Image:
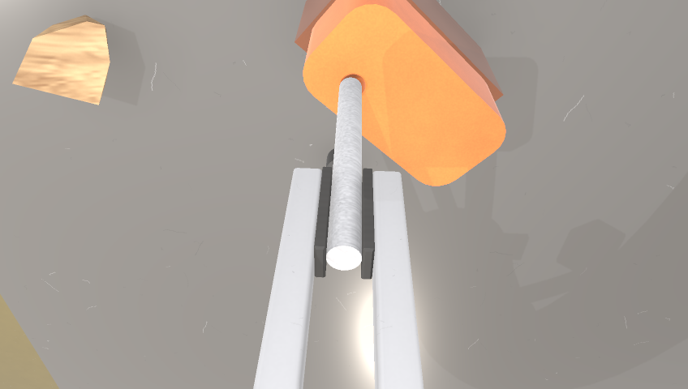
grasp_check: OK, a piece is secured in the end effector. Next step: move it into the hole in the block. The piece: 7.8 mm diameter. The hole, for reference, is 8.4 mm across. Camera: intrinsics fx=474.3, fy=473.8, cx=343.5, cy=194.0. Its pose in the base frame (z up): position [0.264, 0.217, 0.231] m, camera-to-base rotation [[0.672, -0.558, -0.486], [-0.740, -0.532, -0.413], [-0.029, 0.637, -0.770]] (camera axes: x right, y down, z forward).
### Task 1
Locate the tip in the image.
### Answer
[350, 87]
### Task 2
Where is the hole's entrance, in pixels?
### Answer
[353, 86]
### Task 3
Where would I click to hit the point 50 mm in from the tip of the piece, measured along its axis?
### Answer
[347, 176]
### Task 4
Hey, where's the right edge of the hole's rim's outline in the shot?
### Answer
[365, 86]
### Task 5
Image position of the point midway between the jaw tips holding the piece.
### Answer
[346, 181]
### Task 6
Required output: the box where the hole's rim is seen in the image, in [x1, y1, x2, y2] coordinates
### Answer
[341, 75, 365, 97]
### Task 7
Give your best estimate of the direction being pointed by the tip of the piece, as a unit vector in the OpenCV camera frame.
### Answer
[0.03, -0.64, 0.77]
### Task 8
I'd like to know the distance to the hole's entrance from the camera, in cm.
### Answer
16.9 cm
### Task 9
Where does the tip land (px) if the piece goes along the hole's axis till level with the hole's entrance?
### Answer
[350, 85]
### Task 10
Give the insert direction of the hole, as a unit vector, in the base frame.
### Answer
[0.00, 0.00, -1.00]
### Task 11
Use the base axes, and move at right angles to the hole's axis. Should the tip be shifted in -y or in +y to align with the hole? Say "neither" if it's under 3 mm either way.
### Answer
neither
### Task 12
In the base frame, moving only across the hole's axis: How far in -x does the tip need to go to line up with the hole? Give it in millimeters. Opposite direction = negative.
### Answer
-0.5
